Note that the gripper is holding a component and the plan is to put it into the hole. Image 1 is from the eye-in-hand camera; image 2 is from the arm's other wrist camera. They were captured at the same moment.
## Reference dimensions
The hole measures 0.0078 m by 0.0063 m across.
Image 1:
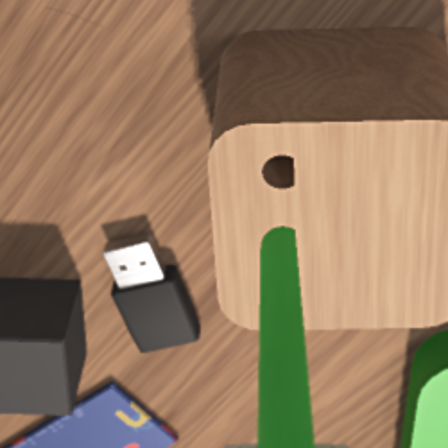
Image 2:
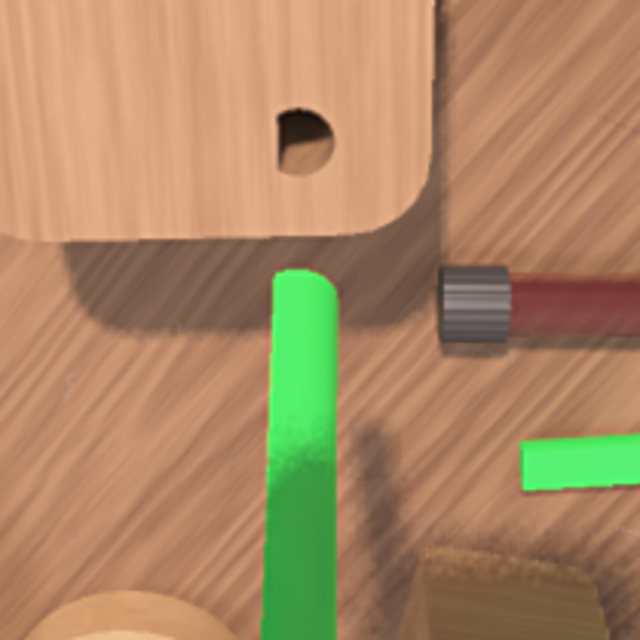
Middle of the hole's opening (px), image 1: (282, 172)
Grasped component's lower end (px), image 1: (282, 247)
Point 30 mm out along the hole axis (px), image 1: (281, 272)
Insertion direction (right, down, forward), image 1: [0.00, -0.49, 0.87]
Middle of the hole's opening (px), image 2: (298, 142)
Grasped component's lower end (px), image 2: (297, 299)
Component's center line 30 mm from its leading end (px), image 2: (291, 564)
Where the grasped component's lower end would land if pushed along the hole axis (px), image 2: (296, 180)
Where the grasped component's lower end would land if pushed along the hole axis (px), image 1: (283, 153)
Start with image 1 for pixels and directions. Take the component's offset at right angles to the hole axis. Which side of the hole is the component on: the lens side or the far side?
the lens side
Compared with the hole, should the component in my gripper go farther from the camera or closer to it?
It should go farther from the camera.
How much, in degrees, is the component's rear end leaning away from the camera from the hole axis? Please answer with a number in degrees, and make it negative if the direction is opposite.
-18
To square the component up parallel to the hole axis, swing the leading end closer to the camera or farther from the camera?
Closer
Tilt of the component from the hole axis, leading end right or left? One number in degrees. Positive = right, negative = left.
-1
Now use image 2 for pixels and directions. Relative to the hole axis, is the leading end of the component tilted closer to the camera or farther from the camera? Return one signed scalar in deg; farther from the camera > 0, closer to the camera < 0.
-18
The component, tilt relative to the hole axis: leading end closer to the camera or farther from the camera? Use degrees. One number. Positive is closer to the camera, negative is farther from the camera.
18
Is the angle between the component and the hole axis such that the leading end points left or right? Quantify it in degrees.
Right, 1°
